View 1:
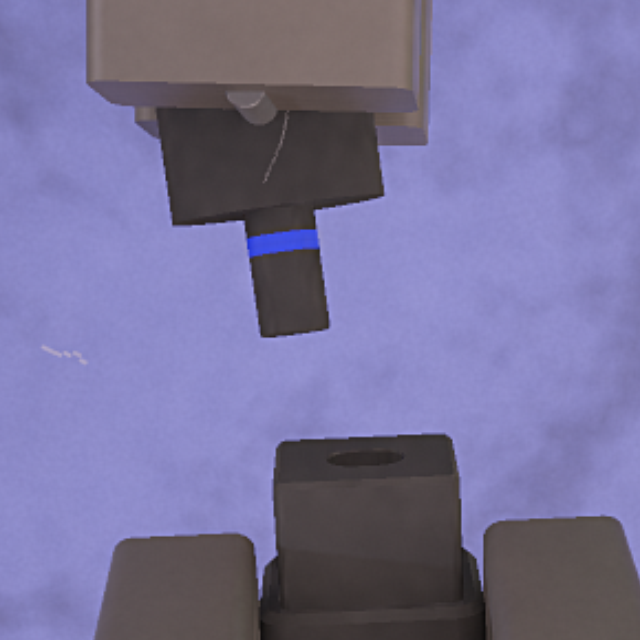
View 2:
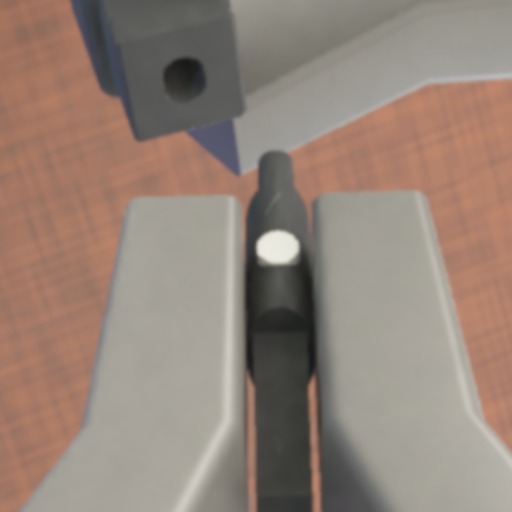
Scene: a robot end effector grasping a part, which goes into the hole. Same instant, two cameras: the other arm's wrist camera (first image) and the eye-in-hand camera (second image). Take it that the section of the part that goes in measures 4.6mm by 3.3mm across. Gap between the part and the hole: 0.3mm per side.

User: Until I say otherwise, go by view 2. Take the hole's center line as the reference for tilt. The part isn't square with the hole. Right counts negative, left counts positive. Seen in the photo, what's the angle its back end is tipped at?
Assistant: 16.4°
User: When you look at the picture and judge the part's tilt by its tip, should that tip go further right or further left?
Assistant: The tip should go further left.
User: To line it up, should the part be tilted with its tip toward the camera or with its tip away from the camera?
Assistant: Tilt it 2.0° with its tip away from the camera.
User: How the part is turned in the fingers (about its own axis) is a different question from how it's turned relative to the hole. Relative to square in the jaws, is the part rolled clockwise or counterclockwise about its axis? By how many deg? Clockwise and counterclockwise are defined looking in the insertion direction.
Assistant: 0.0 degrees
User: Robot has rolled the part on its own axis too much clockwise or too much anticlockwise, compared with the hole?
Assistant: clockwise
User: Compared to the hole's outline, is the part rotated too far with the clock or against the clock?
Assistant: with
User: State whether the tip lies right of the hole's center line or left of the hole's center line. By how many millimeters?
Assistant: right, 4.6 mm
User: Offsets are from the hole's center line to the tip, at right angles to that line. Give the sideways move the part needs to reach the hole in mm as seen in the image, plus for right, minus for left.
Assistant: -4.6 mm
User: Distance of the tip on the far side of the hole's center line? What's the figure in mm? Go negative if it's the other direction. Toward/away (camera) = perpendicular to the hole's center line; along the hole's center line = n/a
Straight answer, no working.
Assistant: 5.2
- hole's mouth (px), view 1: (365, 457)
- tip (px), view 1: (295, 333)
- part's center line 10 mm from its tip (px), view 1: (274, 179)
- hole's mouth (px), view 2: (184, 80)
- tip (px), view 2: (275, 166)
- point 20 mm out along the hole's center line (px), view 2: (240, 217)
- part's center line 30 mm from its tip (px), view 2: (282, 438)
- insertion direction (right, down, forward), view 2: [-0.30, -0.66, 0.68]
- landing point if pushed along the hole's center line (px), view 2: (245, 100)
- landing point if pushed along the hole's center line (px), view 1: (304, 483)
